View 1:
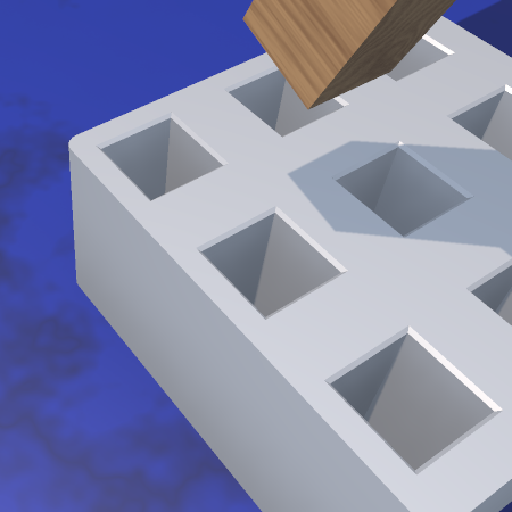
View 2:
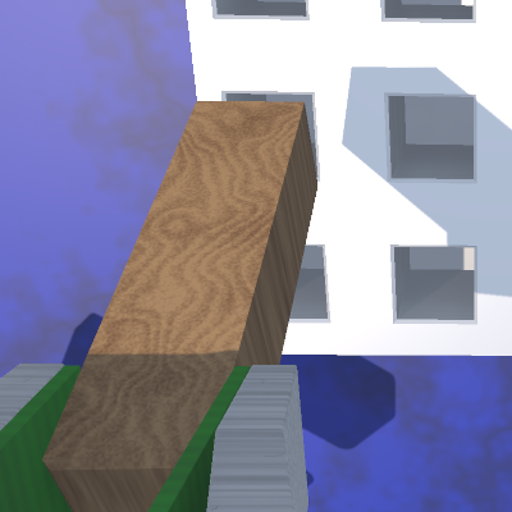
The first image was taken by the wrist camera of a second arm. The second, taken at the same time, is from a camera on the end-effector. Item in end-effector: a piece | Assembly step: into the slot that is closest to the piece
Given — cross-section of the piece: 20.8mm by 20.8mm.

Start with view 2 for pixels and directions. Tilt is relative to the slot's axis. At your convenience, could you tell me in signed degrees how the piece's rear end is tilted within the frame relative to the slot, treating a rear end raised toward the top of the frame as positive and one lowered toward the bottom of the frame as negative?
-21°
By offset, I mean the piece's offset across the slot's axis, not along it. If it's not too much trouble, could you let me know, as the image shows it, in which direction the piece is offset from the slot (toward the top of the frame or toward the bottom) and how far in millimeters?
Toward the top of the frame, 9.0 mm
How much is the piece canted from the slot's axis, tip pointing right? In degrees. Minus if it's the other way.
-1
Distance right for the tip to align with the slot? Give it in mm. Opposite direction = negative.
-9.5
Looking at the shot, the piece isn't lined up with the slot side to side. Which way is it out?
Right
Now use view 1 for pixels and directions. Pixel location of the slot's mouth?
[271, 259]
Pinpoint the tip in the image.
[315, 48]
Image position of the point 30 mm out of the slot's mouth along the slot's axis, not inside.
[296, 156]
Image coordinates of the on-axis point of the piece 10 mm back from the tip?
[341, 12]
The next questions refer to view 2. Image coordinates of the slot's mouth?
[271, 137]
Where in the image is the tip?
[260, 142]
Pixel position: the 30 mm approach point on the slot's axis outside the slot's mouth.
[239, 167]
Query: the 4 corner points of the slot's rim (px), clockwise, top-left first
[224, 94], [311, 95], [317, 178], [233, 177]
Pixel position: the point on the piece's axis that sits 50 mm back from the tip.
[205, 318]
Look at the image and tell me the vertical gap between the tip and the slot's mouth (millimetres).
44.7 mm
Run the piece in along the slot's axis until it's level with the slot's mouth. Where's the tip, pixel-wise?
[305, 101]
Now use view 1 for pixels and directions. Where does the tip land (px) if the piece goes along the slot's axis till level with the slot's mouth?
[275, 216]
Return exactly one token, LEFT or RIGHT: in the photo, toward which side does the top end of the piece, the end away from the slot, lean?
RIGHT
